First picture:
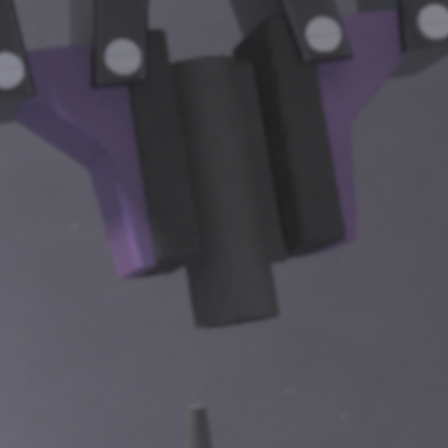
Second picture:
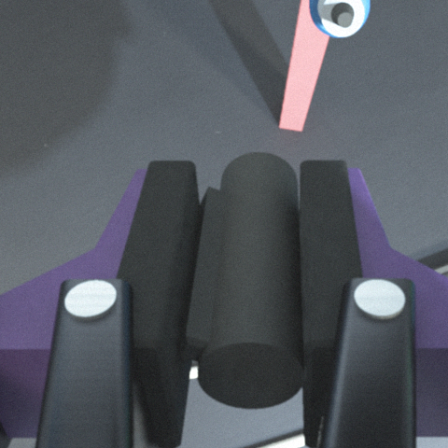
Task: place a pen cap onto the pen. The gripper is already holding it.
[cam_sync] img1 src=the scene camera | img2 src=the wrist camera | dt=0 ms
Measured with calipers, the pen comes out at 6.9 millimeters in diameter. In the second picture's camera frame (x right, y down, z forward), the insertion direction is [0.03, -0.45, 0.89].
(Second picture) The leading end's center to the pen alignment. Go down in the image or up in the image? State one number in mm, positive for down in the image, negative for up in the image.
-21.6
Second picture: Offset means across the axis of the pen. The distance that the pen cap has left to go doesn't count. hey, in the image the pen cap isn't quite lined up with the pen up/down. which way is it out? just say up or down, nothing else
down
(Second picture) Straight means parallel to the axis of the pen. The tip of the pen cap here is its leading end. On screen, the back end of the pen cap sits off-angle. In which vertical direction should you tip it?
Up
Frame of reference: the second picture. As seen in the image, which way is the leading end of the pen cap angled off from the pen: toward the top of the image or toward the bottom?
top
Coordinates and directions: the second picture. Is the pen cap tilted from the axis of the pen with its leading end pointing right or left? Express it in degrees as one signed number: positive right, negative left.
-2
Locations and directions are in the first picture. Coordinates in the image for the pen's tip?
(196, 406)
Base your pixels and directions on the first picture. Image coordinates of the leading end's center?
(237, 322)
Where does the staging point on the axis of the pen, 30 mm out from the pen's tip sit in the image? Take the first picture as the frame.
(179, 150)
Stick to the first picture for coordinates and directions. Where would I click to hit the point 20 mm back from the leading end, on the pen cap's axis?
(212, 170)
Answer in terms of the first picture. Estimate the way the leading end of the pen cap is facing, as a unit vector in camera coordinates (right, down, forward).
[0.14, 0.98, -0.17]
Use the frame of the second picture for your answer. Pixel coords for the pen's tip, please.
(345, 20)
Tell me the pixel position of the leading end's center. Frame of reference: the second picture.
(259, 183)
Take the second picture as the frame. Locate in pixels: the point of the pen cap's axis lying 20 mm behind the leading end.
(255, 280)
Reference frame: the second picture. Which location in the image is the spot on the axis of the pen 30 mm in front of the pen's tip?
(363, 64)
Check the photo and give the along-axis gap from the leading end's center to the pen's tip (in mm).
5.5
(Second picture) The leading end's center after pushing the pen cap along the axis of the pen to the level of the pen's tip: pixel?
(261, 170)
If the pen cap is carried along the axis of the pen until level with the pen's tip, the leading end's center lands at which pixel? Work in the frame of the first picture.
(240, 364)
